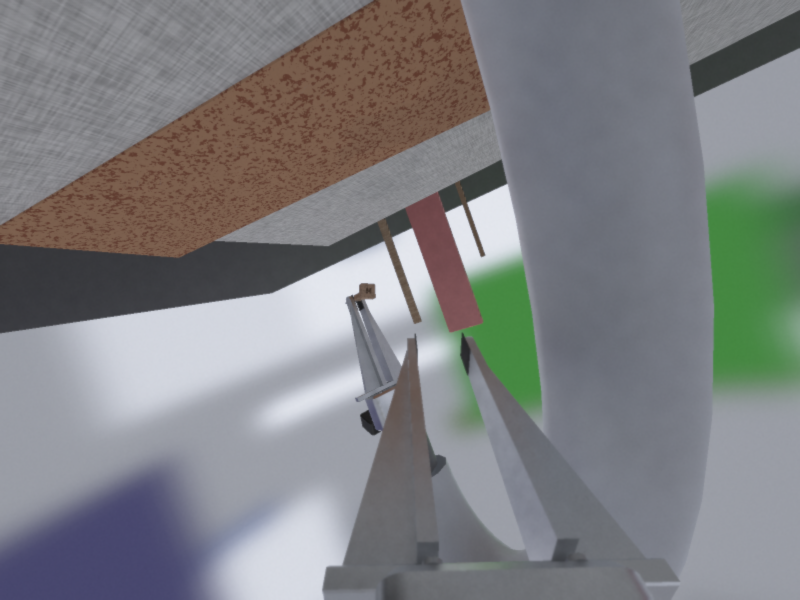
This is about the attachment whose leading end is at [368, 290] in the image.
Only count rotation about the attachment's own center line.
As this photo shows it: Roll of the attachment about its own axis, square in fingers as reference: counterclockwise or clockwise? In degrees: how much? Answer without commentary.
Clockwise, 18°
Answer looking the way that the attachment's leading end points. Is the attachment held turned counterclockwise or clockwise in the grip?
Counterclockwise
